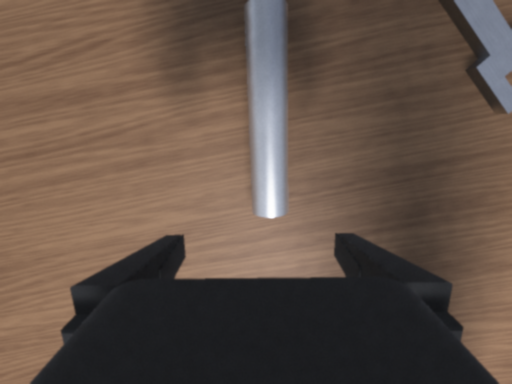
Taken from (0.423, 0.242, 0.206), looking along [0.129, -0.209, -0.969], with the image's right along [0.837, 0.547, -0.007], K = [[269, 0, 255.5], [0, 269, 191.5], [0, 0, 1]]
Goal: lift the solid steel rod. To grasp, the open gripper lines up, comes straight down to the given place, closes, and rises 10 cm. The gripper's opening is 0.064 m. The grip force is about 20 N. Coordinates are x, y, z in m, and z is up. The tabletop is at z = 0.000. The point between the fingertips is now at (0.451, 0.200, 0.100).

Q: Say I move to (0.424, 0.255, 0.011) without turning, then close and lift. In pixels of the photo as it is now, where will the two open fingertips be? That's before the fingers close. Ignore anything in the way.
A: (223, 109) and (315, 108)

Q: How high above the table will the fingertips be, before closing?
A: 0.011 m

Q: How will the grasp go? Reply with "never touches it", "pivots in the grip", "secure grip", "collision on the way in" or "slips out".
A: secure grip
